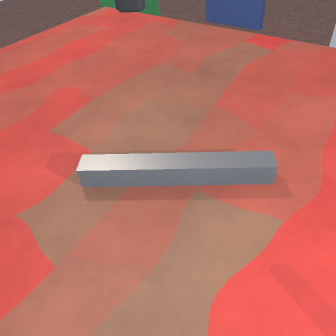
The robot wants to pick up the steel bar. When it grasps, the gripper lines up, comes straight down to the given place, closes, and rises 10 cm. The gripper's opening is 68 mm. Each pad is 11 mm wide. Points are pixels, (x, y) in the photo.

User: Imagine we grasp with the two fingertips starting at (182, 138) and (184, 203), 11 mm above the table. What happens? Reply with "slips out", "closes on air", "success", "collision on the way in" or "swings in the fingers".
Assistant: success
